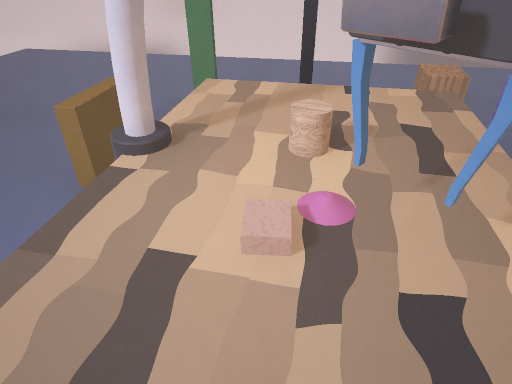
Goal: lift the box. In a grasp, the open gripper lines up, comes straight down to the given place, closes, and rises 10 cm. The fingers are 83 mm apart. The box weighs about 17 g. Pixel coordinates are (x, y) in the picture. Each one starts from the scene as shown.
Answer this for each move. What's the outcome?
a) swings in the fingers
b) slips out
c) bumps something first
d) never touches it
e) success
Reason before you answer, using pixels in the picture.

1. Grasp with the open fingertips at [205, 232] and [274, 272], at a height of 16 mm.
Way in: clear.
Between the pads: nothing. They close 6 mm to the side of it.
Answer: d

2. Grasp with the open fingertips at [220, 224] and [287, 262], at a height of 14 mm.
Way in: clear.
The fingers overlap it by 9 mm from their tips.
They meet a corner or a slope.
That's too steep for friction to hold.
Answer: b
